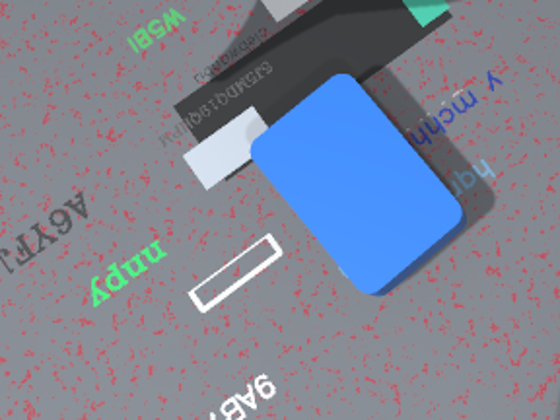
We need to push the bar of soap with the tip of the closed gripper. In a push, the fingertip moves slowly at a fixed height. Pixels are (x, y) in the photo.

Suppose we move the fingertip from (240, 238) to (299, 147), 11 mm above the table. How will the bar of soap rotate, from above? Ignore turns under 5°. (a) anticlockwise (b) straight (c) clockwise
c
